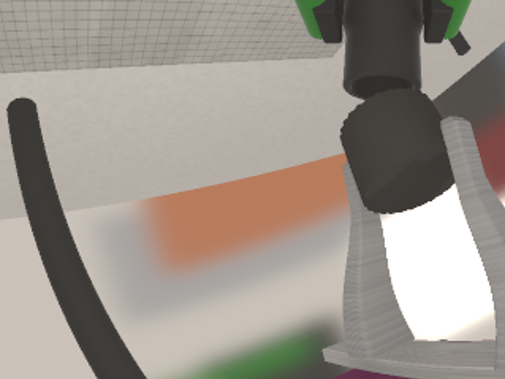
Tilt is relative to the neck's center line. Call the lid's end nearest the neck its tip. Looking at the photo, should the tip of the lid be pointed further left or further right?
It should be pointed further right.
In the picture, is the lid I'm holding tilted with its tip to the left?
Yes
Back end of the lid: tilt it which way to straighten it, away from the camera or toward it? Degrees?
Away from the camera, 23°
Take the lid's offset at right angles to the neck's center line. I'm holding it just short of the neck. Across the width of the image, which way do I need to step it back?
To the left.
